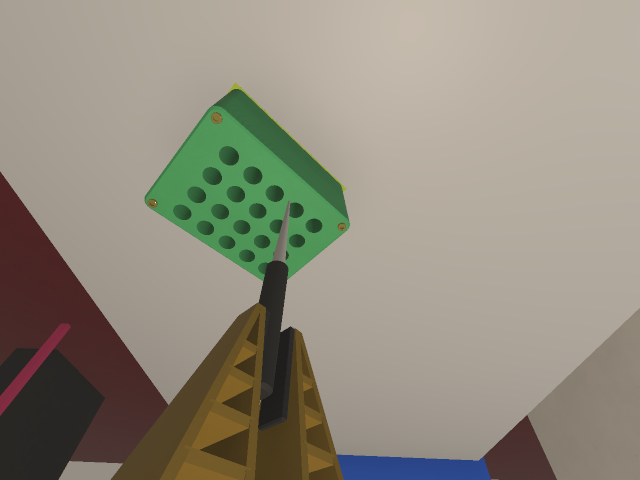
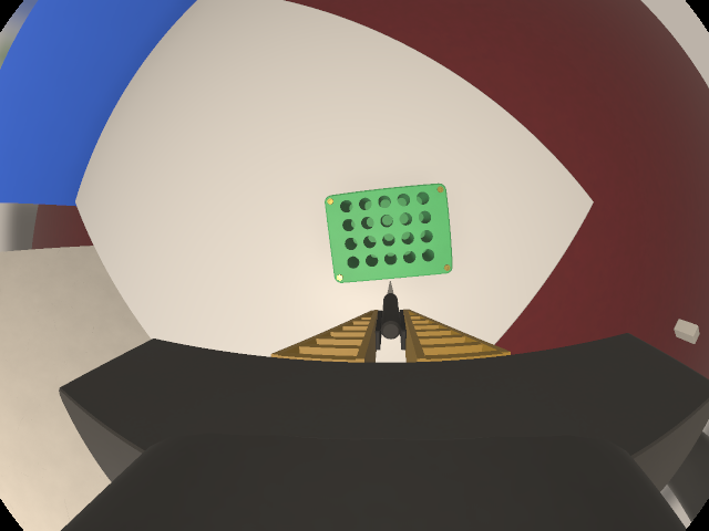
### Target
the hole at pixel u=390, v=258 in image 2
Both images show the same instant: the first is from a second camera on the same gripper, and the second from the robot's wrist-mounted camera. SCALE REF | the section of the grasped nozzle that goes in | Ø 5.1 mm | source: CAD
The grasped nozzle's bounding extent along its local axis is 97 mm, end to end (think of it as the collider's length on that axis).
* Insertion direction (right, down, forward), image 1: [-0.03, -0.58, 0.81]
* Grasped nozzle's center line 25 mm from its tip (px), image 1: (284, 229)
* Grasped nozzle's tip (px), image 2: (390, 281)
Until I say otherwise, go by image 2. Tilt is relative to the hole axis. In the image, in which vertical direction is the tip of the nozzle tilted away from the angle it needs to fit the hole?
Down
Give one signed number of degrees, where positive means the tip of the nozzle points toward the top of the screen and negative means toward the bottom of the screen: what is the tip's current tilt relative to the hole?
-2
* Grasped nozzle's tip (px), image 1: (289, 201)
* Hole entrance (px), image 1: (274, 193)
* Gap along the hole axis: 26.1 mm
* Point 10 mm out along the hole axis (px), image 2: (390, 260)
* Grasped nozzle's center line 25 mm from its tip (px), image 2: (390, 289)
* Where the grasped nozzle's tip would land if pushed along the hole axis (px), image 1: (291, 180)
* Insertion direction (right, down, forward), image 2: [0.13, -0.18, 0.97]
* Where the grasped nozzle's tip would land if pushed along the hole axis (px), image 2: (390, 274)
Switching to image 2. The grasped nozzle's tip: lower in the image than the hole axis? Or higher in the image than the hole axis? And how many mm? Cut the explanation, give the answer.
13.1 mm lower
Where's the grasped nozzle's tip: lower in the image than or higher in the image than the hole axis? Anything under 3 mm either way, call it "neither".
Lower
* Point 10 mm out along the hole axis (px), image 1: (273, 201)
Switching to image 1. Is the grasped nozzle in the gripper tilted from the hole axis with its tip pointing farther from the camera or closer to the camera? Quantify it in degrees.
2° closer
